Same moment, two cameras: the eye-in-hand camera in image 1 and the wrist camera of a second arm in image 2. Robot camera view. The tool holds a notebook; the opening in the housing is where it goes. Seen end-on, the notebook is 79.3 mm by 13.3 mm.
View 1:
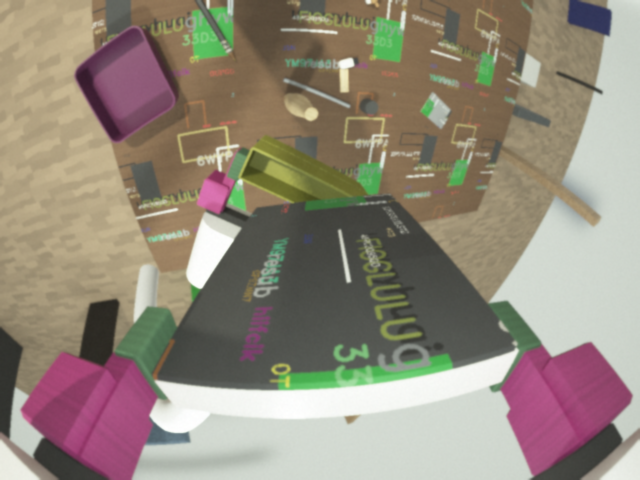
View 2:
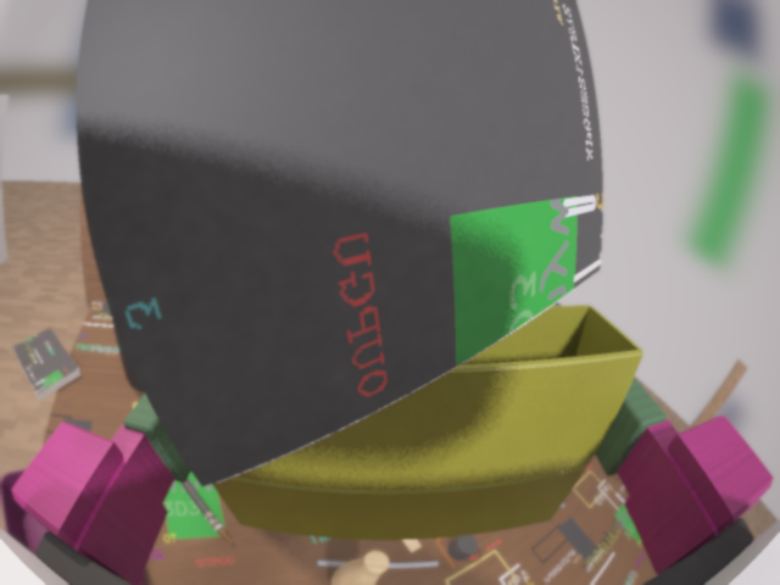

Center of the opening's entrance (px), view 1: (312, 194)
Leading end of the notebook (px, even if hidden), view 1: (324, 209)
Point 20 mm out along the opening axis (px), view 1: (313, 208)
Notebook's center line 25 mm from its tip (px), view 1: (324, 225)
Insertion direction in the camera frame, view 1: [-0.07, -0.50, 0.86]
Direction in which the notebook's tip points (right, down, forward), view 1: [0.00, -0.41, 0.91]
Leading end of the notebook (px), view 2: (469, 329)
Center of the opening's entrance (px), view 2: (400, 333)
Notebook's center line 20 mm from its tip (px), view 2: (463, 193)
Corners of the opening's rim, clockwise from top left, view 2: (152, 353), (200, 308), (589, 306), (638, 349)
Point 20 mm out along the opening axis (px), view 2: (402, 209)
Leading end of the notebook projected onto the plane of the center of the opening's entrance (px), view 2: (466, 346)
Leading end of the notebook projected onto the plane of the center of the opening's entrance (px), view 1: (323, 207)
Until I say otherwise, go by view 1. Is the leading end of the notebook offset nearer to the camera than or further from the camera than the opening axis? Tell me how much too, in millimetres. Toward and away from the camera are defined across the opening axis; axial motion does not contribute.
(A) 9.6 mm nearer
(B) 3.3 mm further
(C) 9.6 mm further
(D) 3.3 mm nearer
C
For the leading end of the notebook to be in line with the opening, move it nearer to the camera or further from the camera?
Nearer
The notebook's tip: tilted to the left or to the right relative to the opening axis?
Right
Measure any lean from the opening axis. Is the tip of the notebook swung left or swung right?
It's swung right.
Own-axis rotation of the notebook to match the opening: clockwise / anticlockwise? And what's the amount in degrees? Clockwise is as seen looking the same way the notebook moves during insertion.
35° clockwise
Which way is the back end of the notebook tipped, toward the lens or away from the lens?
Toward the lens
